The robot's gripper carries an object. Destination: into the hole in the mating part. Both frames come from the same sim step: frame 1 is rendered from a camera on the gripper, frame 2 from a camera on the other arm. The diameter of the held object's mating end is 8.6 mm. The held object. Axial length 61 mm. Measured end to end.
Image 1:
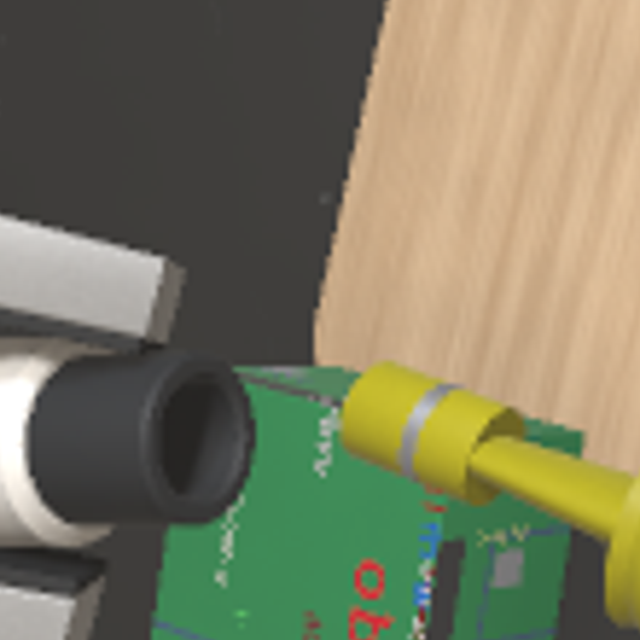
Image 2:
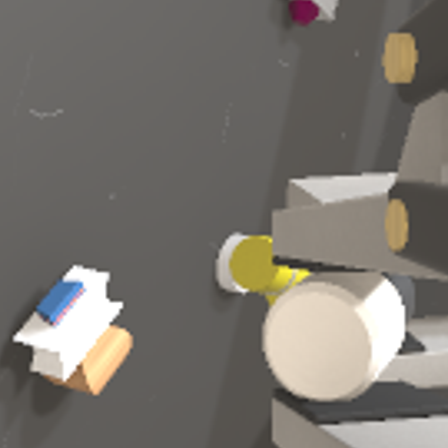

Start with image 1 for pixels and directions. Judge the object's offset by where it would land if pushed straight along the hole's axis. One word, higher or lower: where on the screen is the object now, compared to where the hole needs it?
higher
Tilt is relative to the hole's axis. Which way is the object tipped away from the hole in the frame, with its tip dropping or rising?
rising
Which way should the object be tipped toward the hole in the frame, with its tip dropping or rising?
dropping
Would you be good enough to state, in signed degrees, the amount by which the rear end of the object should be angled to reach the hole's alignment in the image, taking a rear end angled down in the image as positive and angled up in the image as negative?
-20°
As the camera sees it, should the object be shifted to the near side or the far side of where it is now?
the near side
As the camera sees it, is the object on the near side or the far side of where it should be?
the far side
